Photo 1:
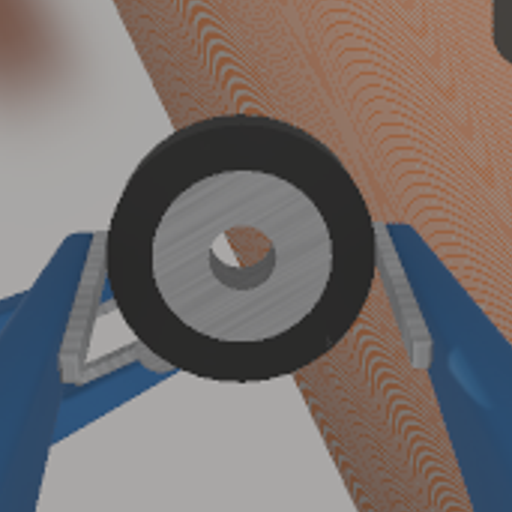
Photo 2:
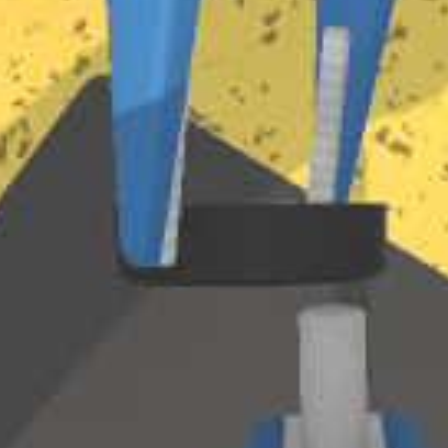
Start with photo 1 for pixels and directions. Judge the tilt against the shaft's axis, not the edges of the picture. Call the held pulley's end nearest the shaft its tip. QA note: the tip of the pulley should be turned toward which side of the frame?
Right

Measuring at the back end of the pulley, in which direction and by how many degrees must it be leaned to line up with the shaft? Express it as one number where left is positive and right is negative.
+2°

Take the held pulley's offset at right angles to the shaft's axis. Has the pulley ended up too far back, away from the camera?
No

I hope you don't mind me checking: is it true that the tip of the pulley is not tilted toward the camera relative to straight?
Yes

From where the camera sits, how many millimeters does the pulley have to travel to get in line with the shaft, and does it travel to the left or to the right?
10.2 mm, to the left
